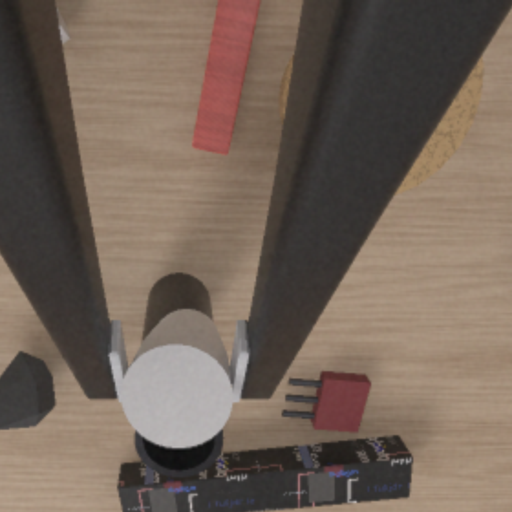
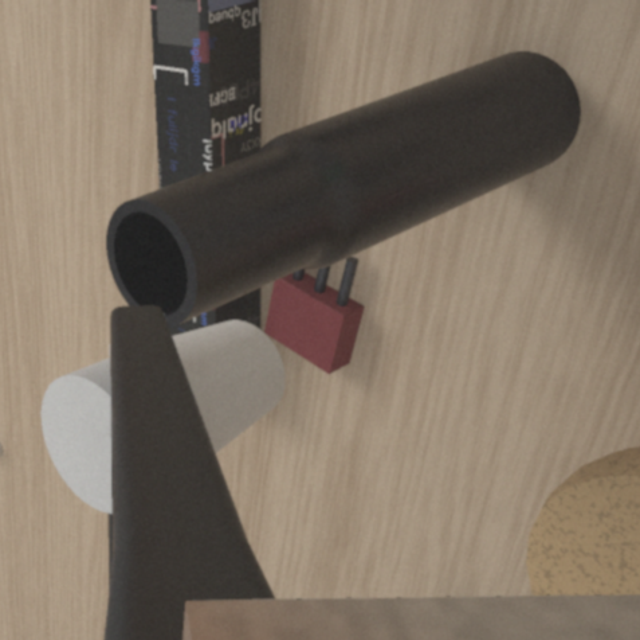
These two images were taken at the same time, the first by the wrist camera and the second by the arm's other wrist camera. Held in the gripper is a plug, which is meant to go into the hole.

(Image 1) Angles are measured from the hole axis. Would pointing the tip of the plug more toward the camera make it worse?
No

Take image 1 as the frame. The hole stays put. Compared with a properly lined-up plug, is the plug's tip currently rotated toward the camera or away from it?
The tip is rotated 4° away from the camera.

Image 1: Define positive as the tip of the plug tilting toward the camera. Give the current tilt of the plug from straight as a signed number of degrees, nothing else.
-4

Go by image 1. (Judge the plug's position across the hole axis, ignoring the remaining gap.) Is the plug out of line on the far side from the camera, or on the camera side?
On the camera side, 30 mm.

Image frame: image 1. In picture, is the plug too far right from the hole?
Yes

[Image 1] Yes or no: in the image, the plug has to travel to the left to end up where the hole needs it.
Yes

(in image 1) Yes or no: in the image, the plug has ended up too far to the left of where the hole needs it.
No

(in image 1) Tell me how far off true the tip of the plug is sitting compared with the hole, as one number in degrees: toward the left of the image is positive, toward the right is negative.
-4°
